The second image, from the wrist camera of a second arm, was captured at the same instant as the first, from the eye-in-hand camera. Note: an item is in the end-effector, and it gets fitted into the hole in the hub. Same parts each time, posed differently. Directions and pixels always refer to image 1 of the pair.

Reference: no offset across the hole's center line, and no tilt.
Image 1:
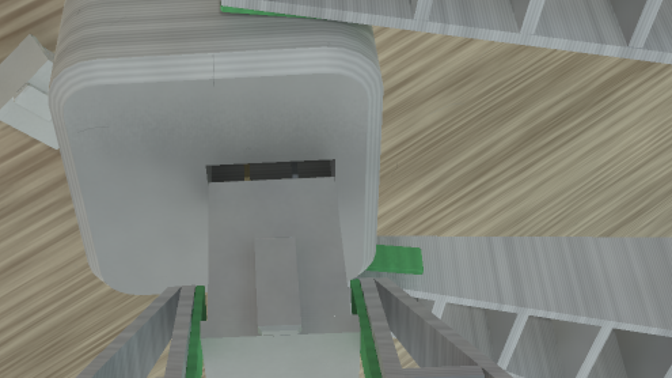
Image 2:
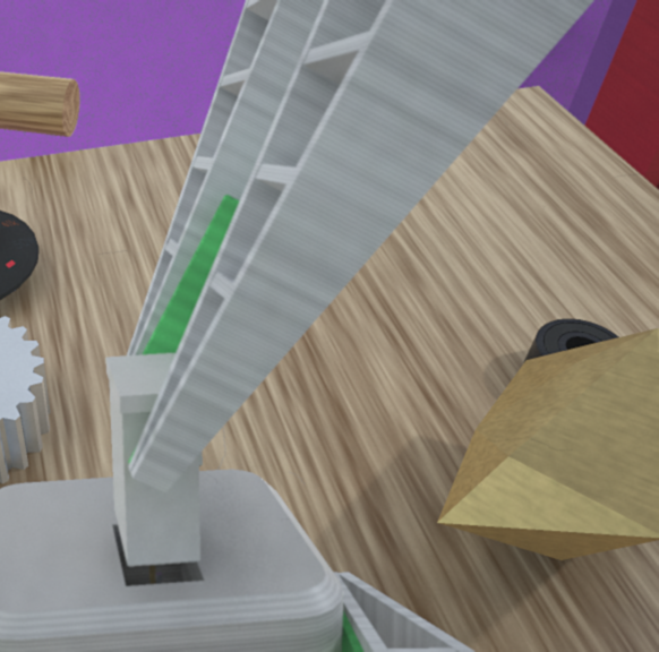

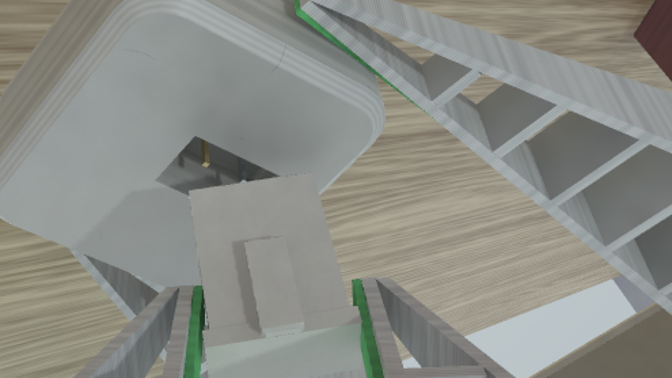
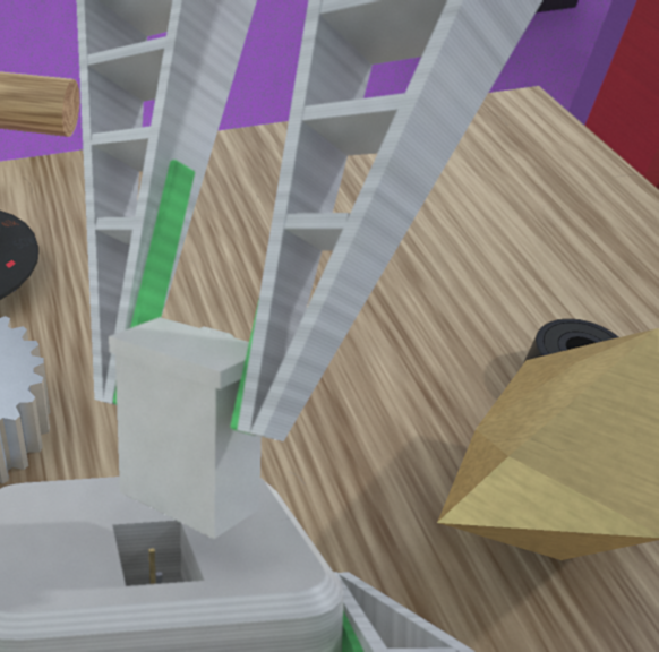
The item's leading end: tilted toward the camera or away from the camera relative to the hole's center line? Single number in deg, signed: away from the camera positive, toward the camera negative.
-4

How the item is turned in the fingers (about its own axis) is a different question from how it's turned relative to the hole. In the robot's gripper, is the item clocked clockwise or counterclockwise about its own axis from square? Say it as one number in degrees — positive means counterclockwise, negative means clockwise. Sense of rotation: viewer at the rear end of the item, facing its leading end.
0

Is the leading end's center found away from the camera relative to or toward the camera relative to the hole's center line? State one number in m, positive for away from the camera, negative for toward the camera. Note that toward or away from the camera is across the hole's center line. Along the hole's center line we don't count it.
-0.0028

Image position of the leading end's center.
[252, 202]

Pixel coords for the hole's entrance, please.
[225, 181]

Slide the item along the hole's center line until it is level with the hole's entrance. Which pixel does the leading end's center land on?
[248, 164]

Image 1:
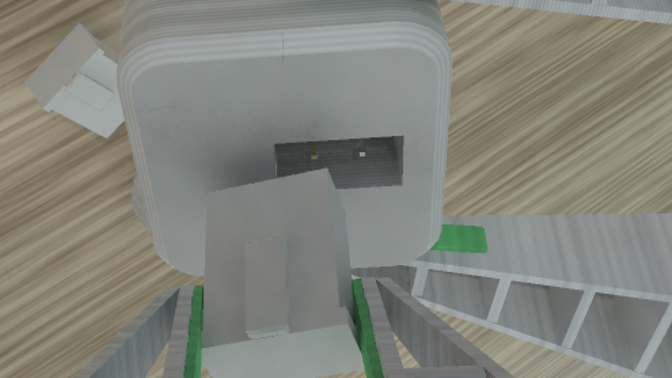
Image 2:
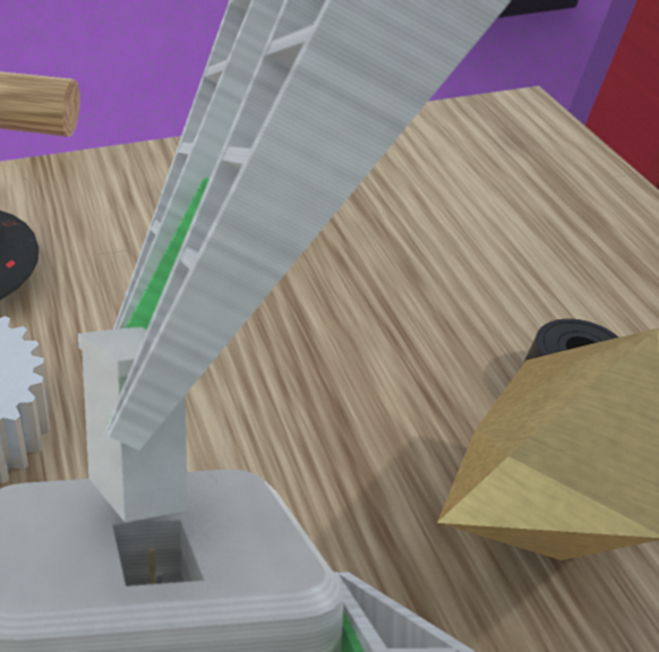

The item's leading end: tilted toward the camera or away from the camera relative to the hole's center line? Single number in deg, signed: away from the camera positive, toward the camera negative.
0

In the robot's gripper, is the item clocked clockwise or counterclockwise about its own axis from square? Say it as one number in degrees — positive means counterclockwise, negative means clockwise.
15

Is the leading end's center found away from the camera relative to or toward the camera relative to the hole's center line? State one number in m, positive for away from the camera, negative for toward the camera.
0.0012

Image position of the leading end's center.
[276, 200]

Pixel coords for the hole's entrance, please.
[339, 165]

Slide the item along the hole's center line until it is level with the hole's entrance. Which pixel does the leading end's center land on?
[275, 175]

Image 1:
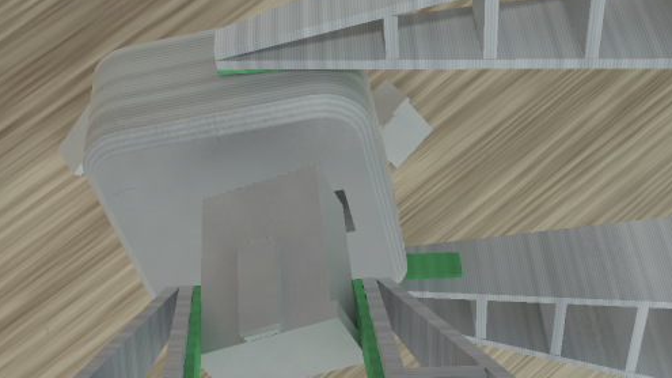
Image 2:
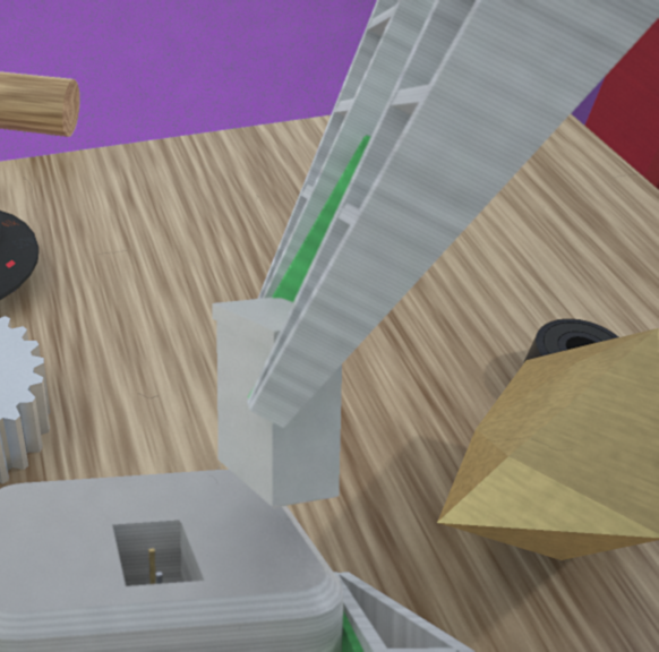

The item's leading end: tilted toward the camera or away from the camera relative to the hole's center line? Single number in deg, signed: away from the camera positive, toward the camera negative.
0

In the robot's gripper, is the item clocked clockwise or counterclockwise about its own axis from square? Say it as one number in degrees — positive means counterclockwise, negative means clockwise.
22

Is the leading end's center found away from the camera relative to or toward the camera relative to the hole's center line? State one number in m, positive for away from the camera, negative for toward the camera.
-0.0149

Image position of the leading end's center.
[272, 200]

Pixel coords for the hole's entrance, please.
[293, 220]

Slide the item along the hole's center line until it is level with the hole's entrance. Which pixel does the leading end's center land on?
[269, 148]
